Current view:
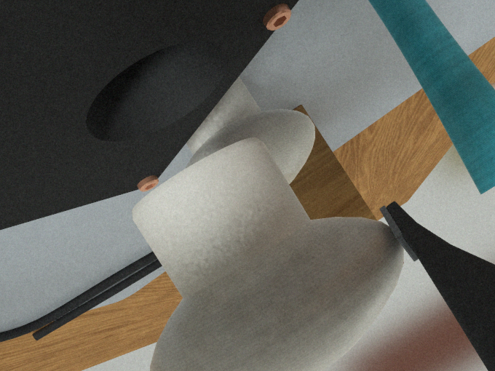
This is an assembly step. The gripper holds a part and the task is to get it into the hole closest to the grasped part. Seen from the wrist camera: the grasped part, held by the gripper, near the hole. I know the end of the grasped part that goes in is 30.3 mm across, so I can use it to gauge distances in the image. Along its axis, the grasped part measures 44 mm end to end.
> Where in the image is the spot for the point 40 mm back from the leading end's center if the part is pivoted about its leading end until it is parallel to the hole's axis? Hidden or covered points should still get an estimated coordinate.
(302, 344)
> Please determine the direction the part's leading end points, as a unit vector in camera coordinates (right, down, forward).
[-0.52, -0.85, -0.09]
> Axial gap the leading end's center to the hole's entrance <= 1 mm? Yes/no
No
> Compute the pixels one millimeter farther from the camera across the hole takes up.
2.1
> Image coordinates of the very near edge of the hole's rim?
(139, 59)
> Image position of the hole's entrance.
(160, 94)
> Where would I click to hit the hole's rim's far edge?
(176, 121)
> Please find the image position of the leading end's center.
(195, 175)
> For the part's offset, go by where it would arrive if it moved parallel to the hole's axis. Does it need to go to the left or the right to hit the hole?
right
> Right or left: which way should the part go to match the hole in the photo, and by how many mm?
Right, 2.7 mm
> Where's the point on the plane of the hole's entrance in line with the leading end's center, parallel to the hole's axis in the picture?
(142, 90)
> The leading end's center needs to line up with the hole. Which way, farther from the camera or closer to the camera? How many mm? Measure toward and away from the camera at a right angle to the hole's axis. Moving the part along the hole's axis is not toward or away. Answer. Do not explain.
Farther, 6.0 mm
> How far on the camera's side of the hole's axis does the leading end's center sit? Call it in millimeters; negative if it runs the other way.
6.0
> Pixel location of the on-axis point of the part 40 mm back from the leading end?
(298, 341)
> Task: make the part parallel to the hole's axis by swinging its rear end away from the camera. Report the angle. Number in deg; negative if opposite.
-9
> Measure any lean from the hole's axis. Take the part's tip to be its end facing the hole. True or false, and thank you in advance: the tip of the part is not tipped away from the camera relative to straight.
True
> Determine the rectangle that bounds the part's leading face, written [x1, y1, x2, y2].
[132, 137, 256, 212]
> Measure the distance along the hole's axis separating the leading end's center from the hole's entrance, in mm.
20.9 mm
